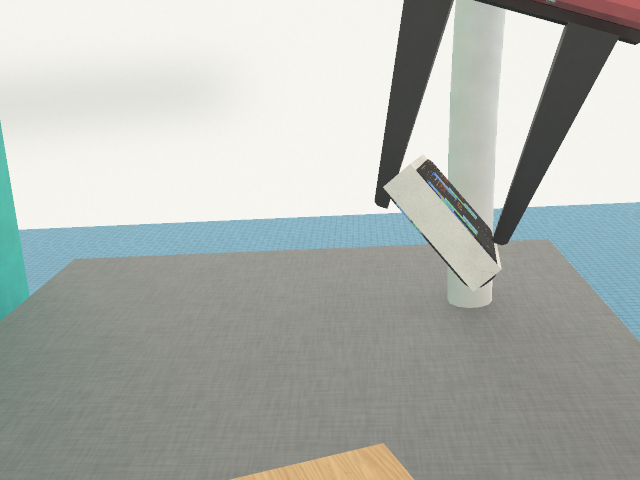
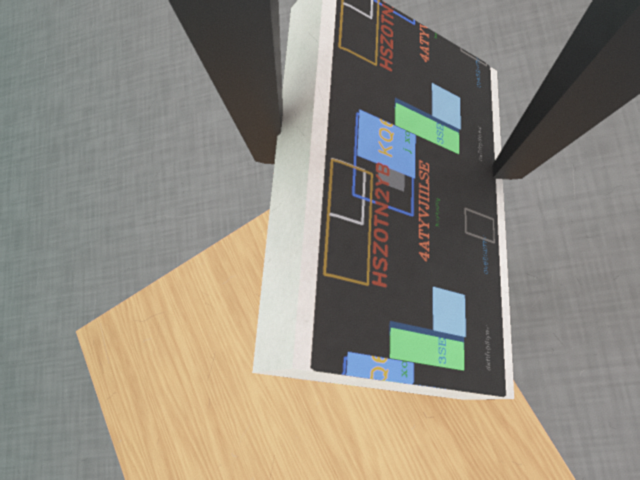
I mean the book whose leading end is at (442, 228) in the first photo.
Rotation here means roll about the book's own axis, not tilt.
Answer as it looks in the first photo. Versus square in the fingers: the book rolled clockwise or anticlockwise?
Clockwise

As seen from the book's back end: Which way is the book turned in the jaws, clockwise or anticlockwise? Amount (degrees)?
32 deg anticlockwise

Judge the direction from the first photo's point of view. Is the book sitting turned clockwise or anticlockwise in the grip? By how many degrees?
32 deg clockwise

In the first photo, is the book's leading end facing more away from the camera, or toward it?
Toward

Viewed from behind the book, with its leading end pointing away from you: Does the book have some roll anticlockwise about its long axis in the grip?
Yes
